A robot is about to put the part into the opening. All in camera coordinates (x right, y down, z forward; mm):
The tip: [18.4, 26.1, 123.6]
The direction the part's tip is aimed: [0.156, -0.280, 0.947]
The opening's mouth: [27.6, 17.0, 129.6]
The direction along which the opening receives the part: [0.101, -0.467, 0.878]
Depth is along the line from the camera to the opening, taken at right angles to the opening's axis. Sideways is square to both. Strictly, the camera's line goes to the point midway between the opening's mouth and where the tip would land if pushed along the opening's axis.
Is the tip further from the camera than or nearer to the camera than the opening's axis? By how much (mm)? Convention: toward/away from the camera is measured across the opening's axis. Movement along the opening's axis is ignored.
3.8 mm further
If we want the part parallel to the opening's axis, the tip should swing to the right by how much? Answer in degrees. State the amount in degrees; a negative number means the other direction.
-1
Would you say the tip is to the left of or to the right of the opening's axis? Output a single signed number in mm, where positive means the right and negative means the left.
-8.8
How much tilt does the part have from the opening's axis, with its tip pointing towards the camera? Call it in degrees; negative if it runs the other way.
-12
